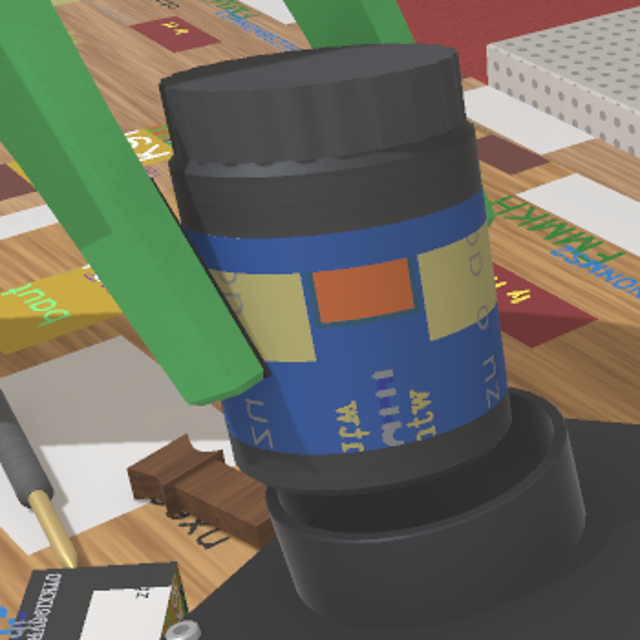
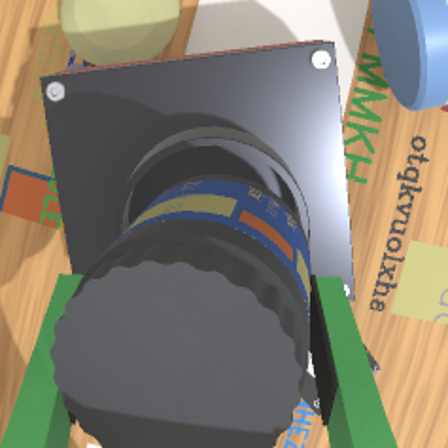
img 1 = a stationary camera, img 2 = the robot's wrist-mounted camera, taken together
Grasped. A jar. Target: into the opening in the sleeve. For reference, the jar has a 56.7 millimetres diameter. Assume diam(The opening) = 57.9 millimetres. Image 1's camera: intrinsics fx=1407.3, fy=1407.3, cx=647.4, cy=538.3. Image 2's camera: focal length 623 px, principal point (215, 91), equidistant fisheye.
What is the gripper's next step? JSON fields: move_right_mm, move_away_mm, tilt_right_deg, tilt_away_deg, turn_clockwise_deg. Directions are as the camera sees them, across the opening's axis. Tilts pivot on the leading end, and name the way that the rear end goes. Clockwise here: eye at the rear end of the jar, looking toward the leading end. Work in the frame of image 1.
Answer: {"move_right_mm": 7.0, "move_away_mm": -3.5, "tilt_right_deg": -6, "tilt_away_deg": -5, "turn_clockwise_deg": 0}
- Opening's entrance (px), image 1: (415, 455)
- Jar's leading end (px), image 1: (375, 441)
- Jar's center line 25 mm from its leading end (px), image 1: (355, 324)
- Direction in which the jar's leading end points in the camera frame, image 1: [0.08, 0.89, 0.44]
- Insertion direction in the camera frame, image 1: [0.16, 0.83, 0.53]
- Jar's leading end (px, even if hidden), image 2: (220, 259)
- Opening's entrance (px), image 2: (211, 234)
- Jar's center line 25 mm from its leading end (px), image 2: (208, 290)
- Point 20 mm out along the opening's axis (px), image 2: (210, 256)
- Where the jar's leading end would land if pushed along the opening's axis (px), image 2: (220, 255)
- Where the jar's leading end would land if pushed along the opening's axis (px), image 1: (380, 457)
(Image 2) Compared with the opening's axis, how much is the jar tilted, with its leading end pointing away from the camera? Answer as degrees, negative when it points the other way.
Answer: +0.6
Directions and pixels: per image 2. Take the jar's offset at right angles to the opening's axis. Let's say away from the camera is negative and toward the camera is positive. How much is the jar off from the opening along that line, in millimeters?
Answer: -7 mm
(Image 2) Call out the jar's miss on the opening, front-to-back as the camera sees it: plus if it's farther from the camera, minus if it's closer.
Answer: +7 mm
